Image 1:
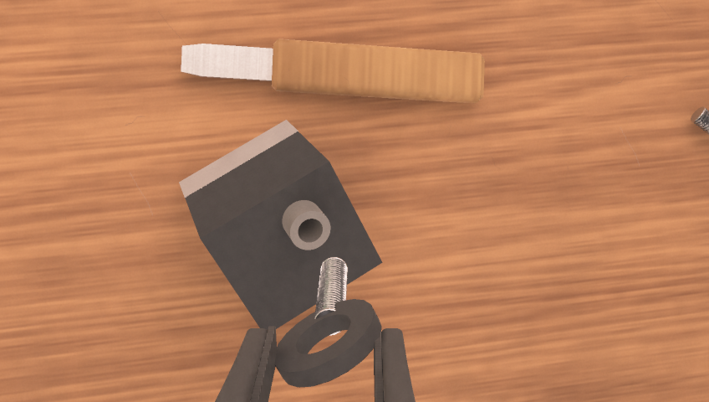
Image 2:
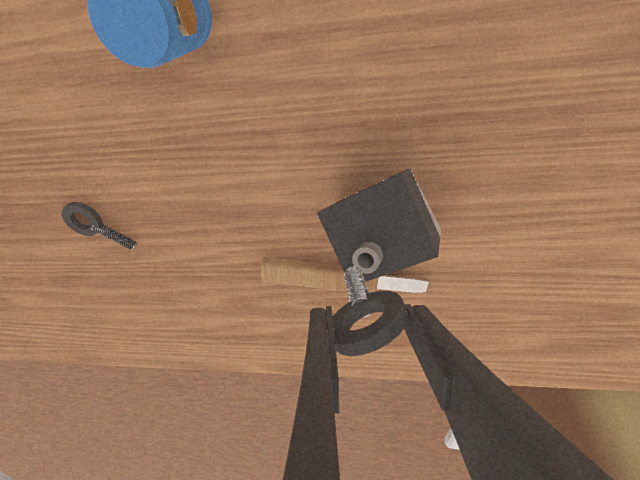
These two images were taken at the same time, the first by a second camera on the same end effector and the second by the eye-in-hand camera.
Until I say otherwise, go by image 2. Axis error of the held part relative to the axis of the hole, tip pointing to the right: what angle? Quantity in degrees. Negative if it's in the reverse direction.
-20
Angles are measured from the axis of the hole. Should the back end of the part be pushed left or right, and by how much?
Left, 20°
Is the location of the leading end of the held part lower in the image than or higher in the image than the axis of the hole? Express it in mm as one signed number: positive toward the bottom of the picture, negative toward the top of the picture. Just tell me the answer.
-2
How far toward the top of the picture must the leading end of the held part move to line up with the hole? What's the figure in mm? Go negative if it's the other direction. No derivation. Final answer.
-2
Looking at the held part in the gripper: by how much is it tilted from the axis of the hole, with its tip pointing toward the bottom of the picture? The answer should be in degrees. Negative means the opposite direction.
0
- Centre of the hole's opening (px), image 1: (310, 230)
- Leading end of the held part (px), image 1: (334, 268)
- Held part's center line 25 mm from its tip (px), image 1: (330, 311)
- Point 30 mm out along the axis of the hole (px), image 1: (339, 270)
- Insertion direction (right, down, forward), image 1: [-0.34, -0.34, 0.88]
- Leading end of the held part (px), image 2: (353, 274)
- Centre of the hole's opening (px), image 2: (365, 260)
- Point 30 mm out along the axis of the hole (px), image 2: (350, 282)
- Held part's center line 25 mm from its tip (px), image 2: (360, 300)
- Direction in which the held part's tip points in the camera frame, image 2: [-0.01, -0.28, 0.96]
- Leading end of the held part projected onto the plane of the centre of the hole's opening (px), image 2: (365, 257)
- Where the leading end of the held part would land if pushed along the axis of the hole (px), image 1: (310, 235)
